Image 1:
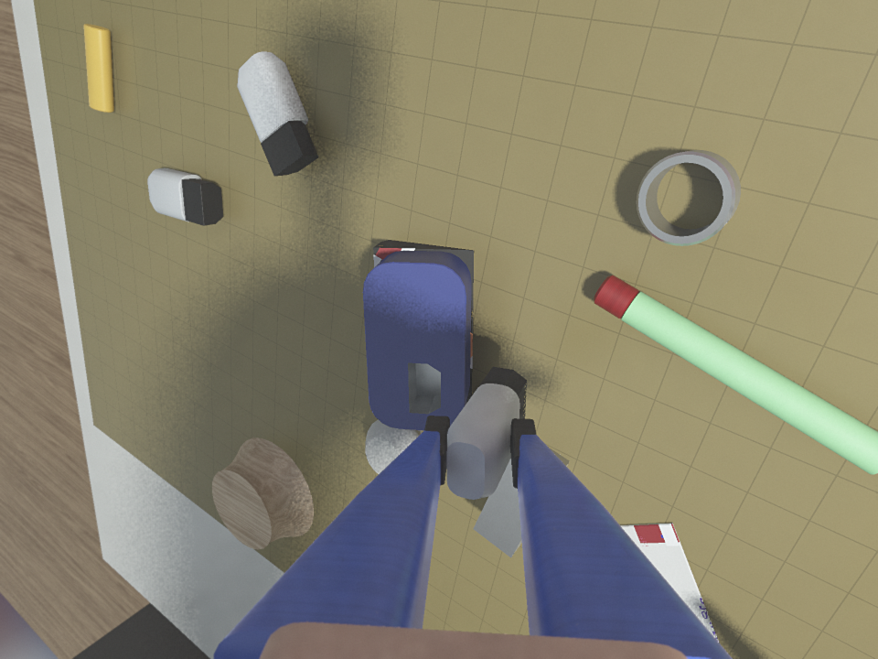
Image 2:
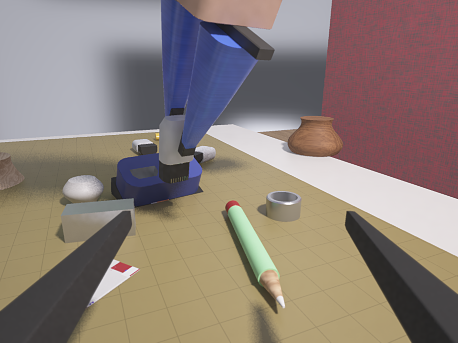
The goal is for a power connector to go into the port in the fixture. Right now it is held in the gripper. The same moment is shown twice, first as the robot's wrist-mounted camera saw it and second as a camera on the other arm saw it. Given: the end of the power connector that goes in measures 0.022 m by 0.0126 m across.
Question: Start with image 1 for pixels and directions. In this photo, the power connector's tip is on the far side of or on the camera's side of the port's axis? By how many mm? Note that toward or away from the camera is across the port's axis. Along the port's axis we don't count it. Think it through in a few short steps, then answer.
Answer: Image 1: tip at [509, 396], port at [424, 389]
Image 2: tip at [175, 178], port at [145, 172]
Let g be the gap along the axis, d the offset away from image 1's camera, and s the offset to the right in image 1
s ≈ 32.2 mm
In image 1 it looks -8.6 mm out along the axis: 0.47 g + 0.87 d - 0.13 s = -8.6
In image 2 it looks -2.0 mm out along the axis: 0.77 g - 0.15 d - 0.61 s = -2.0
Solving: g = 19.8 mm, d = -15.8 mm
So: 15.8 mm to the camera's side
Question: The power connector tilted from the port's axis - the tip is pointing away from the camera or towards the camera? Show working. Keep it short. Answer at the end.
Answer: If it were straight, the power connector would be seen about 27° from end-on
It's seen about 30° from end-on
Its back end leans 30 - 27 = 3° away from the camera, so its tip points towards the camera
So: towards
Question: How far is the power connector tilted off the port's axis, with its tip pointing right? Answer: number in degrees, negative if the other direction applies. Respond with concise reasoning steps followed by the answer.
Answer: Tip at [509, 396]
30 mm back along its center line: [484, 438]
If it were straight, that would be at [506, 440]
The difference has a component of 21.1 px left
At about 3.22 px/mm, that's 21.1 / 3.22 = 6.6 mm
Its back end leans asin(6.6 / 30) = 13° that way, so its tip points right
So: +13
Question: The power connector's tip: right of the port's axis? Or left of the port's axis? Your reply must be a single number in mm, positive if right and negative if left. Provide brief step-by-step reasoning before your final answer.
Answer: Tip at [509, 396], port at [424, 389]
Gap along the axis ≈ 19.9 mm
Pushed straight in, it lands at [510, 373]
Its miss has a component of 80.1 px right
Scale that way ≈ 2.49 px/mm
Offset = 80.1 / 2.49 = 32.2 mm
So: +32.2
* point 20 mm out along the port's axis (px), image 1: [415, 412]
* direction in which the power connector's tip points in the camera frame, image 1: [0.36, -0.33, 0.87]
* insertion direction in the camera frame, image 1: [0.14, -0.34, 0.93]
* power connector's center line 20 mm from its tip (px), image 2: [176, 154]
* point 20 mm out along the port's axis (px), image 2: [147, 153]
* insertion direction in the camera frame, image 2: [-0.24, 0.76, 0.60]
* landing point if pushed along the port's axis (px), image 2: [171, 197]
